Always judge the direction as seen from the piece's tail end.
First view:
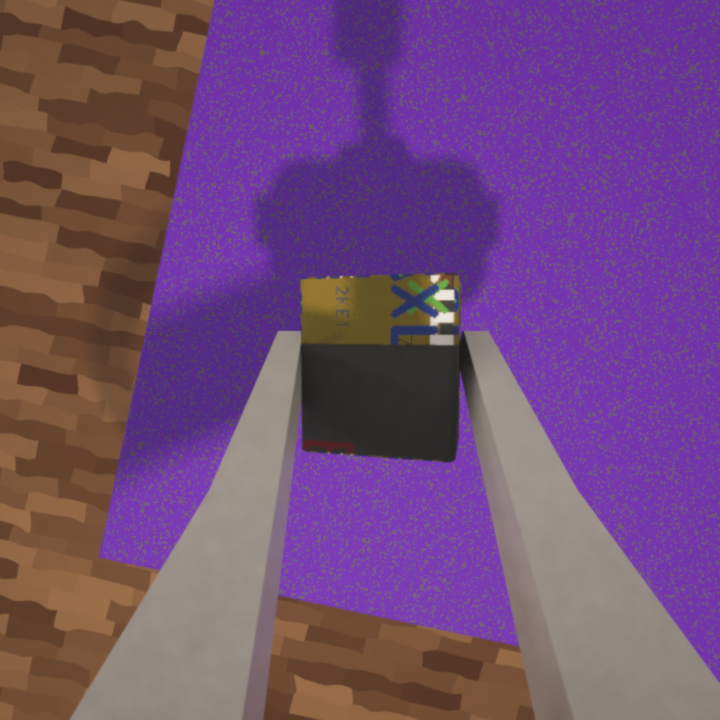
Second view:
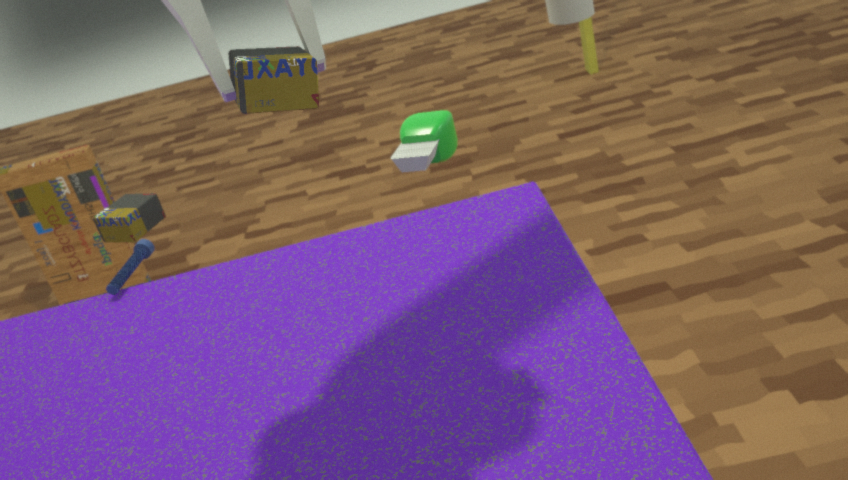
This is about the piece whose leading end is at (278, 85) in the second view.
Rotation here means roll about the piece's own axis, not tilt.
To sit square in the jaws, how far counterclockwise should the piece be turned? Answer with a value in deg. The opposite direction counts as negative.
-14
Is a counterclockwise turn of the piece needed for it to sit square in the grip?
No
